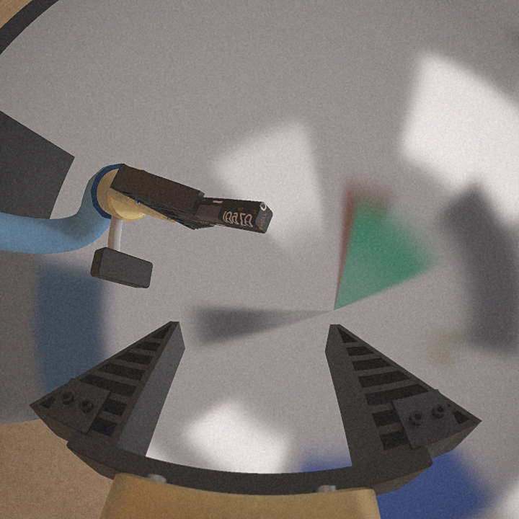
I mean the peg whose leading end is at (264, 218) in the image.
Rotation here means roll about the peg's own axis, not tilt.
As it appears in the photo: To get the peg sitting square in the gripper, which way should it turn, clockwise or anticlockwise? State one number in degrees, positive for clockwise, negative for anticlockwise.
-4.8

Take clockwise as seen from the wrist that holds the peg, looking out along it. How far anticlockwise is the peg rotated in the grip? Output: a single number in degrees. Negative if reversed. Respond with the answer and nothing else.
+4.8
